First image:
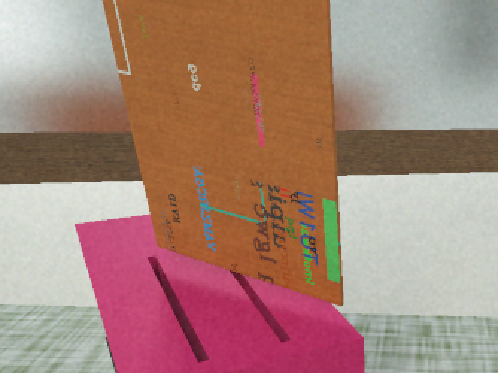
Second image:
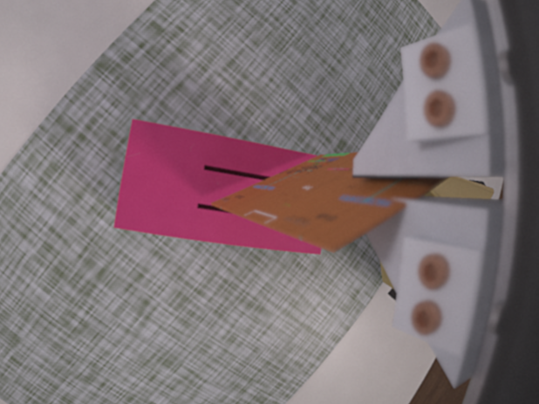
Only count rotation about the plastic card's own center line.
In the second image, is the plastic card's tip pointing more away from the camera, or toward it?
away
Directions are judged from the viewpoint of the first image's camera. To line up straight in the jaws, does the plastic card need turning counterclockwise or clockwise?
clockwise
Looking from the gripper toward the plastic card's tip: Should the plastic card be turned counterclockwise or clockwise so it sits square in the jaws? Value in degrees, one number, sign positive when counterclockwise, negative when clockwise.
-23
